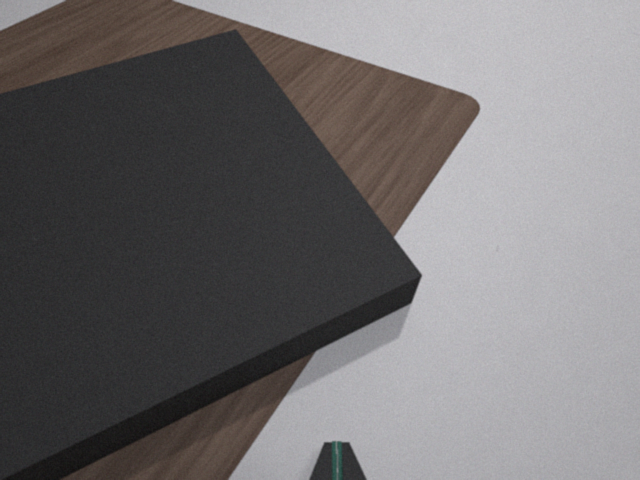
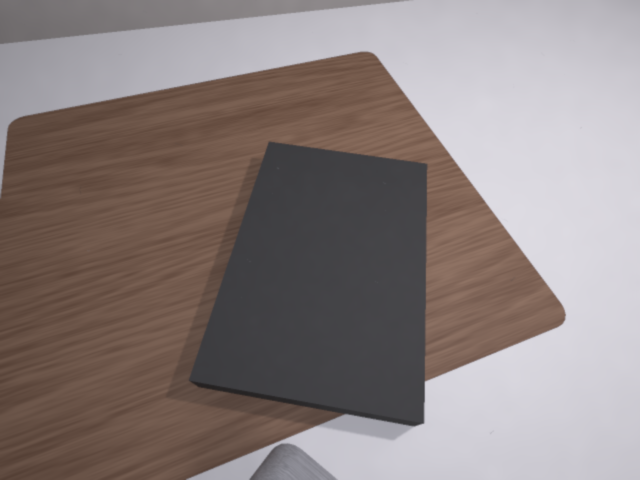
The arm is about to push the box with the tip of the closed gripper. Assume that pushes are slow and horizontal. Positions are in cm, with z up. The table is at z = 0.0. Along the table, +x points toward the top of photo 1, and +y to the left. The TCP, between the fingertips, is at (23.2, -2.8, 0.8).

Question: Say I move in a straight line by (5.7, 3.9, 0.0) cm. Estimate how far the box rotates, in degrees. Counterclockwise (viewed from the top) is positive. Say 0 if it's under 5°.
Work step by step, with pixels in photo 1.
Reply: The push goes from (337, 458) to (239, 298).
In photo 1, it goes mostly up.
The center of mass is at (172, 182). Projected to the push's height, it's at (175, 187).
The push's line passes through the center of mass.
Pushing up, through the center of mass, slides it with almost no turn.
Answer: 0

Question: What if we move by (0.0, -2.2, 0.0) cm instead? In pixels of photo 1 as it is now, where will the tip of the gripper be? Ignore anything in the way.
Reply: (407, 458)

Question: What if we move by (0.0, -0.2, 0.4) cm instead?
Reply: (343, 457)
